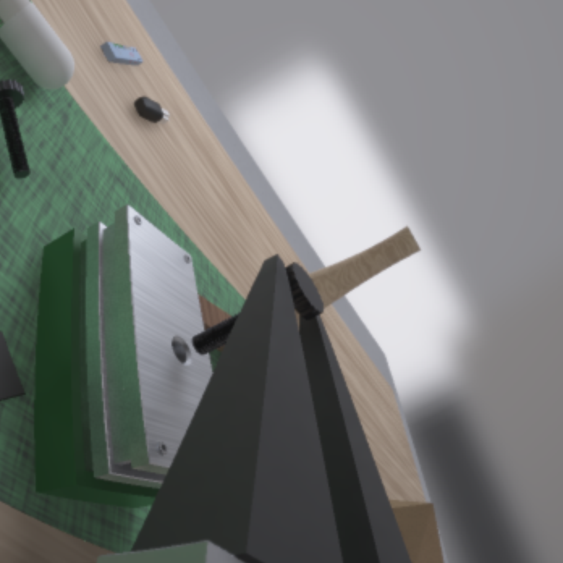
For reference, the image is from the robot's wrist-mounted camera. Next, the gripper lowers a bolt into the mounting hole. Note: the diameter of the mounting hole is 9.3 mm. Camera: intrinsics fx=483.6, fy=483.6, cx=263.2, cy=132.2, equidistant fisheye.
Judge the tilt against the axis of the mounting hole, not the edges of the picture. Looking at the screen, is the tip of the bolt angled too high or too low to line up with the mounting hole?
Too low
